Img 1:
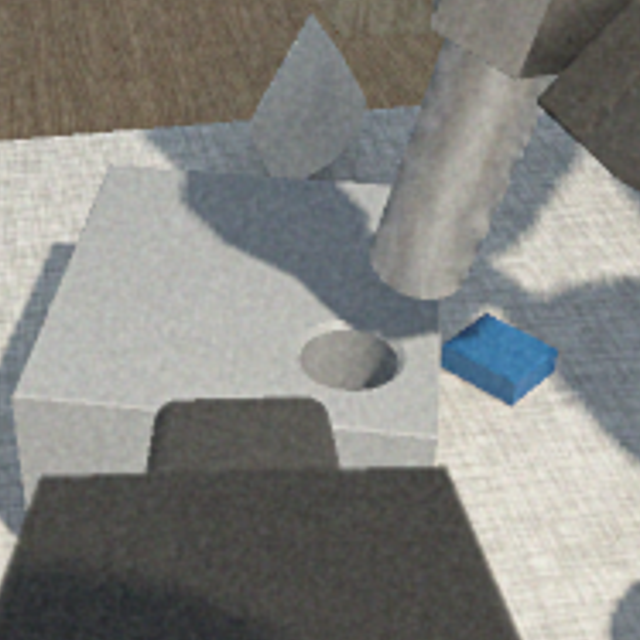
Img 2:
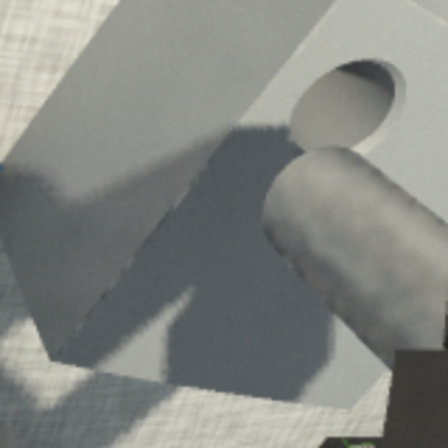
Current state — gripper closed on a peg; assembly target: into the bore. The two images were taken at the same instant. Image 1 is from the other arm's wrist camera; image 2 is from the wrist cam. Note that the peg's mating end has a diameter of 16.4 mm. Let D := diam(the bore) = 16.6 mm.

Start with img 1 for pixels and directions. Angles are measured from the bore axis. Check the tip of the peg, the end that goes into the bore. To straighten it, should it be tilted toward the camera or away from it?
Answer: Toward the camera
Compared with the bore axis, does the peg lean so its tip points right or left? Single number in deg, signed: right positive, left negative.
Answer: -10
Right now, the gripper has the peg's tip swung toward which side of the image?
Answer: Left
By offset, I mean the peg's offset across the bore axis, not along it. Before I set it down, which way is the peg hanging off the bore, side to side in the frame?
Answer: Right
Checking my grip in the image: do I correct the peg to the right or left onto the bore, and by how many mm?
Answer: Left, 9 mm
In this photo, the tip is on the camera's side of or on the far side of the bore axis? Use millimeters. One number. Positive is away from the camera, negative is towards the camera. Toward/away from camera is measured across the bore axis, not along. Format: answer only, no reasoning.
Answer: 8
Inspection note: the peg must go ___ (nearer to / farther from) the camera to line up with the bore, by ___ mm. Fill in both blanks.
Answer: Nearer to, 8 mm
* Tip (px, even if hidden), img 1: x=415, y=268
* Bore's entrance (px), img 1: x=349, y=354
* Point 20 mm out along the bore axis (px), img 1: x=357, y=256
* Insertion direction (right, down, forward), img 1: [0.00, 0.79, 0.62]
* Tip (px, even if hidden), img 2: x=314, y=199
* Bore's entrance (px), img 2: x=348, y=114
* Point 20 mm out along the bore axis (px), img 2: x=423, y=205
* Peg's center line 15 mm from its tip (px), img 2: x=373, y=253
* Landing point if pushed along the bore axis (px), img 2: x=269, y=135
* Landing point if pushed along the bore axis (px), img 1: x=407, y=332
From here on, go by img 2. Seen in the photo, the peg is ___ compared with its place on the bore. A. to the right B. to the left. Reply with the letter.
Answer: B
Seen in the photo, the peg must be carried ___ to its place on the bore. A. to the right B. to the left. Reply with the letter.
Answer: A
